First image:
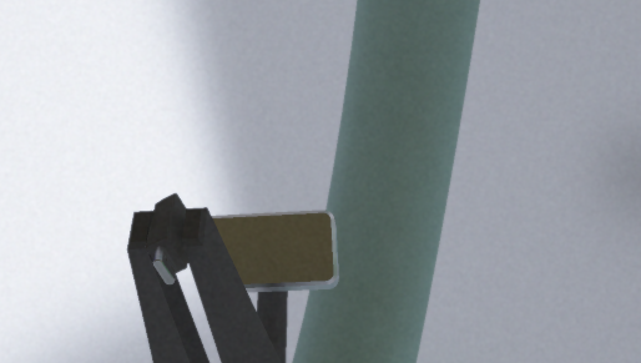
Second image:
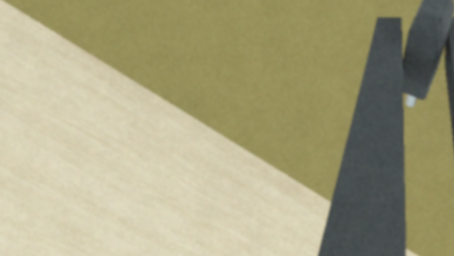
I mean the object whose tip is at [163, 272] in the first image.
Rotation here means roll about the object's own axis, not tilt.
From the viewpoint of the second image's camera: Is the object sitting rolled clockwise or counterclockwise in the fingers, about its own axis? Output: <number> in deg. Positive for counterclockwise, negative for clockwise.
-20.9
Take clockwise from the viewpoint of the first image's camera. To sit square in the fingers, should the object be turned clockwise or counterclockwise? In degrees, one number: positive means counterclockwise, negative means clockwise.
-20.9
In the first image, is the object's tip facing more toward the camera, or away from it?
Toward
